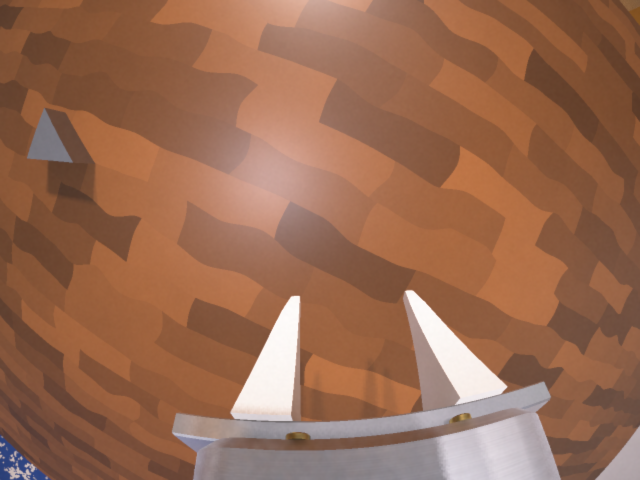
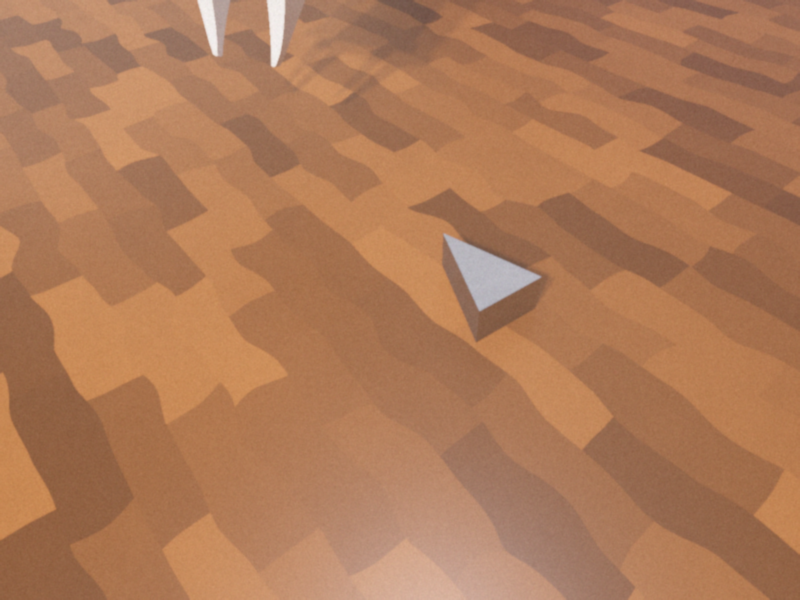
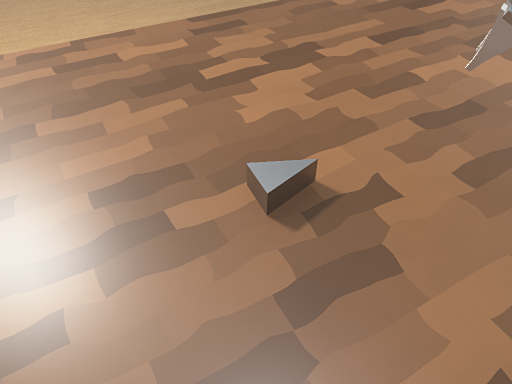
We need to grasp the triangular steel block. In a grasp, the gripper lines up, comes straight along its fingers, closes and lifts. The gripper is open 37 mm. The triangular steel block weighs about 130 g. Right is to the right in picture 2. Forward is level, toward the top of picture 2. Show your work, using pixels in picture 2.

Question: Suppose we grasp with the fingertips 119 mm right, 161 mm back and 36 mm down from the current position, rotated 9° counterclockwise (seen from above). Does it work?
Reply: Open fingertips: (432, 299) and (518, 315)
Their height above the table: 17 mm
Way in: clear.
The fingers overlap it by 6 mm from their tips.
They meet a corner or a slope.
That's too steep for friction to hold.
Answer: No.
